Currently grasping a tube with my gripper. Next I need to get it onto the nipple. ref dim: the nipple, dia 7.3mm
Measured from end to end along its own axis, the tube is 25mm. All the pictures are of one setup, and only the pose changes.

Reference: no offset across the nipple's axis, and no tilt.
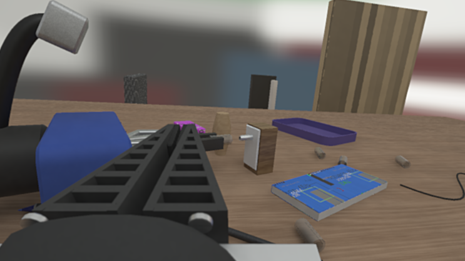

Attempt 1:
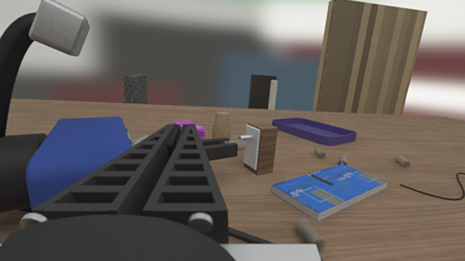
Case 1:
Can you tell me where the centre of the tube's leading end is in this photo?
(242, 145)
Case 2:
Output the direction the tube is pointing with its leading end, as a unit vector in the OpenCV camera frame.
[0.79, -0.04, 0.62]

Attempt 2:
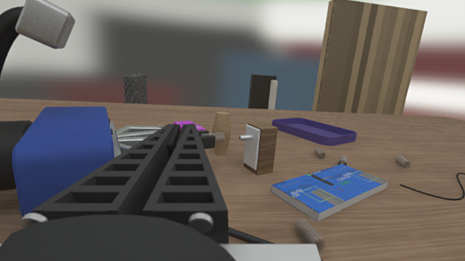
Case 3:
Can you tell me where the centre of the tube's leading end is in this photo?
(222, 137)
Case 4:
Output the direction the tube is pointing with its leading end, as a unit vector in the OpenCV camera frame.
[0.87, -0.06, 0.49]

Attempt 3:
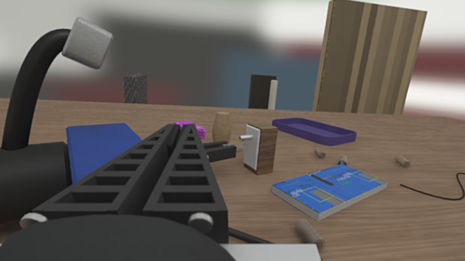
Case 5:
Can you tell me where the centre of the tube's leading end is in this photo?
(240, 147)
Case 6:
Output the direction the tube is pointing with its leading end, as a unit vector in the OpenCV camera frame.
[0.82, -0.09, 0.57]
